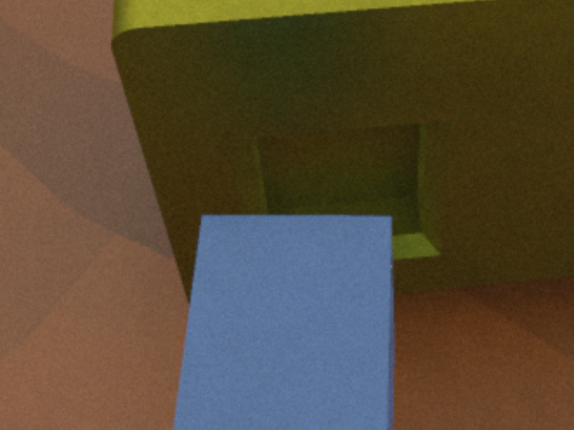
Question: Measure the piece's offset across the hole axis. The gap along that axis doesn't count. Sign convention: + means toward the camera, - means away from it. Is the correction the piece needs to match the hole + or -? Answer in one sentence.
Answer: The correction is -.
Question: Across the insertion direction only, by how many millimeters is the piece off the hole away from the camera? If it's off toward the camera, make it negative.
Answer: -8.7 mm
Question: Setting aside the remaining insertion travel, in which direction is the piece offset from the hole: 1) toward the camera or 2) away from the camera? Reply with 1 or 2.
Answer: 1
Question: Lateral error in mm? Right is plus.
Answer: -4.3 mm
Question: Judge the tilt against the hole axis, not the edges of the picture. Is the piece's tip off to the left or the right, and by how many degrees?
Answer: The right, 7°
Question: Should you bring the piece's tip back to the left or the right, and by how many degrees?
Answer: The left, 7°
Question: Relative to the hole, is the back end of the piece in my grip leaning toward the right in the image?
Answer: No
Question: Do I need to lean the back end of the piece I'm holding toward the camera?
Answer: No.
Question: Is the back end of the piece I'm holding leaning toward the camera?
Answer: Yes.
